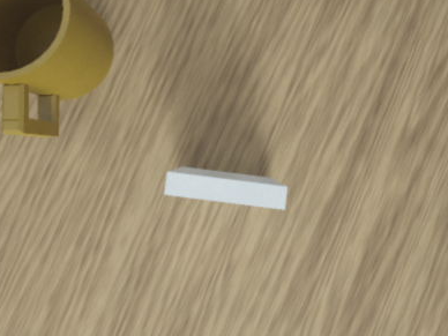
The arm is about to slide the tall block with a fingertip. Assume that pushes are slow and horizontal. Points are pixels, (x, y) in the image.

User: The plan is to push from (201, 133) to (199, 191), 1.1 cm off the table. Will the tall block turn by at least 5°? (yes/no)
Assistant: yes
